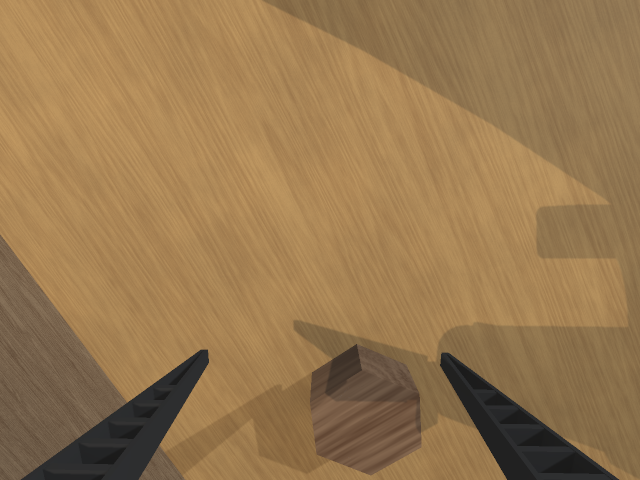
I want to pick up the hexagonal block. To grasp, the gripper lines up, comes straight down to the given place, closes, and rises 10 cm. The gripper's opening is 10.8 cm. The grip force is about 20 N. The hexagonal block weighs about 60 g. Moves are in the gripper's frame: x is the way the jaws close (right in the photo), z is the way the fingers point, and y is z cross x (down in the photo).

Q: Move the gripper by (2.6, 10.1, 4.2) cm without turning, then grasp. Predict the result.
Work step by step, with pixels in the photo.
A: Open fingertips: (282, 452) and (441, 455)
Their height above the table: 1.3 cm
Way in: clear.
The fingers overlap it by 1.4 cm from their tips.
They only catch its edge, so the first finger pushes it aside.
Answer: A finger catches its edge, and pushes it aside.
